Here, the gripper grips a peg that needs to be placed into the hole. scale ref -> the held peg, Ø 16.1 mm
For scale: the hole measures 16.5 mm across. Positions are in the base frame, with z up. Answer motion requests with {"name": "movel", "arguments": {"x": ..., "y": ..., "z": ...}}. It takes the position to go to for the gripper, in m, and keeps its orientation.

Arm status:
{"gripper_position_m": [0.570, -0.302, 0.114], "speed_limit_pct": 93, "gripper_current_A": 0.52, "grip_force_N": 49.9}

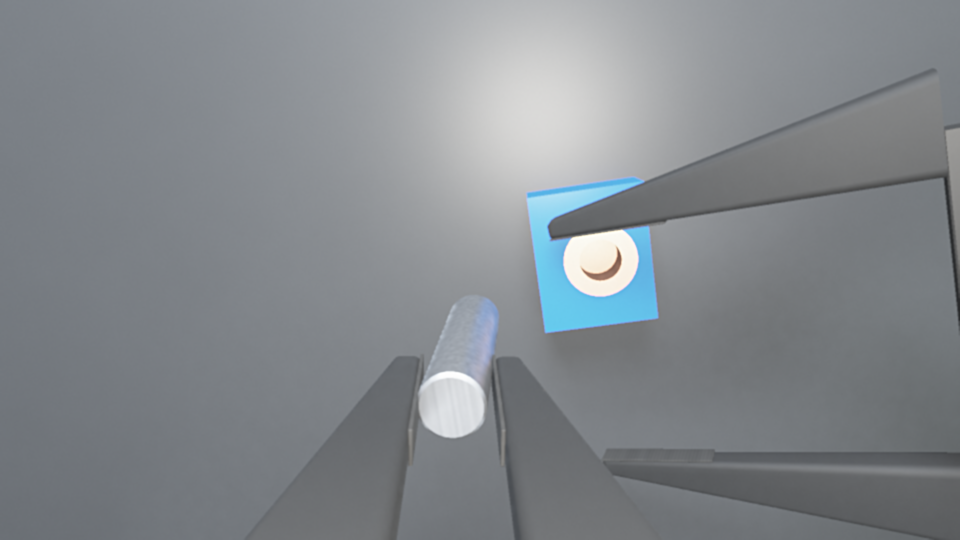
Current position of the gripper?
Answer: [0.570, -0.302, 0.114]
